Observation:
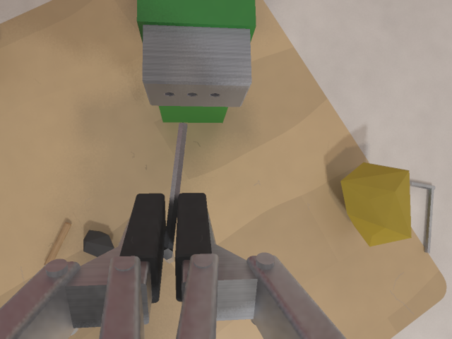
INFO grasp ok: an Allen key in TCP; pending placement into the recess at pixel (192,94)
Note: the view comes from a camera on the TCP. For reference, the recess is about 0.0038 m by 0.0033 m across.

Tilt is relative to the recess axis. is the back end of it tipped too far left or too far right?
left

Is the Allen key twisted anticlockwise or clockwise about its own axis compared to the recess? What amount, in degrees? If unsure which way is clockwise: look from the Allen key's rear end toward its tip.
Can't tell exactly from this view: somewhere between 34° clockwise and 13° anticlockwise. A closer look or another angle would help.

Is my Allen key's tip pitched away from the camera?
Yes.
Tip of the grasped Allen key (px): (183, 124)
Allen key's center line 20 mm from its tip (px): (177, 176)
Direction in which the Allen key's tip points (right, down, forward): [0.07, -0.94, 0.33]
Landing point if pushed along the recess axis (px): (183, 94)
